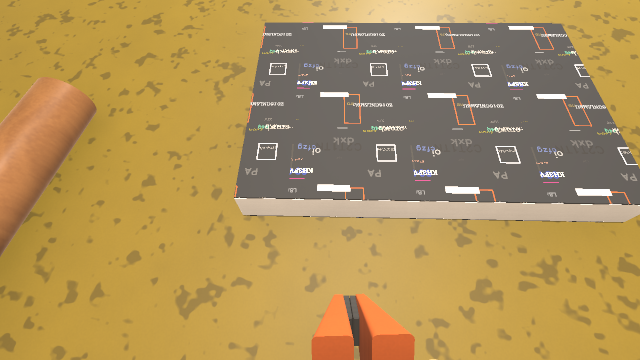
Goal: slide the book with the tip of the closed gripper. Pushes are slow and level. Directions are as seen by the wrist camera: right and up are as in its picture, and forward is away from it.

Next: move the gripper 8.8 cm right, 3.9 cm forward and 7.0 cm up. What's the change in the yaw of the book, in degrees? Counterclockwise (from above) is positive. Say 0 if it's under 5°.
24

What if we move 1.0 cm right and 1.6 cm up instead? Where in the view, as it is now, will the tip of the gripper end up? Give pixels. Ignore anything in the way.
[374, 269]

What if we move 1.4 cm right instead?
[383, 308]

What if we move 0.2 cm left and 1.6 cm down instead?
[345, 348]
